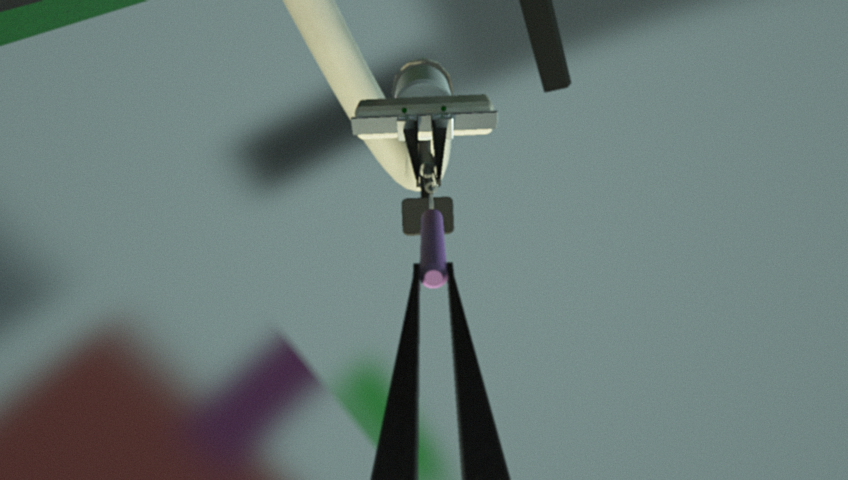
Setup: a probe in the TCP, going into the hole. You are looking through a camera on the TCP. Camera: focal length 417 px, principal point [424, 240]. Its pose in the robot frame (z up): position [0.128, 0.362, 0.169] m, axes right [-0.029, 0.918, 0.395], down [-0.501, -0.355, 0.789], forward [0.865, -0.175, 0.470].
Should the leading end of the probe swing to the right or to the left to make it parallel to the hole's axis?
Left
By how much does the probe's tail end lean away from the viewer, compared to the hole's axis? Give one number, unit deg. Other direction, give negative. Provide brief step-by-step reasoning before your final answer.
If it were straight, the probe would be seen about 27° from end-on
It's seen about 18° from end-on
Its tail end leans 27 - 18 = 9° toward the viewer, so its leading end points away from the viewer
So: -9
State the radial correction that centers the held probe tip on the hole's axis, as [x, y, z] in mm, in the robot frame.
[0.0, 0.9, 0.4]
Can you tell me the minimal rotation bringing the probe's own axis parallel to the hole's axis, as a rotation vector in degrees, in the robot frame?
[0, 9, -1]
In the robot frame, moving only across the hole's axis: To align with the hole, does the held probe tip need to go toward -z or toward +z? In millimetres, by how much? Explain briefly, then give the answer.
Move to the right ≈ 1.0 mm, along [0.03, 0.97, 0.23]
Move away from the viewer ≈ 0.2 mm, along [0.05, -0.23, 0.97]
z: 1.0 × 0.23 + 0.2 × 0.97 = 0.4 mm
So: 0.4 mm +z
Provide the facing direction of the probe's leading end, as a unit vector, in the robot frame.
[0.99, 0.00, 0.10]
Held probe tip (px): [431, 194]
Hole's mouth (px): [431, 187]
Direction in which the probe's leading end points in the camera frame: [0.01, -0.42, 0.91]
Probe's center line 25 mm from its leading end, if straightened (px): [434, 214]
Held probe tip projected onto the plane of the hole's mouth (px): [429, 187]
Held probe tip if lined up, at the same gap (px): [432, 194]
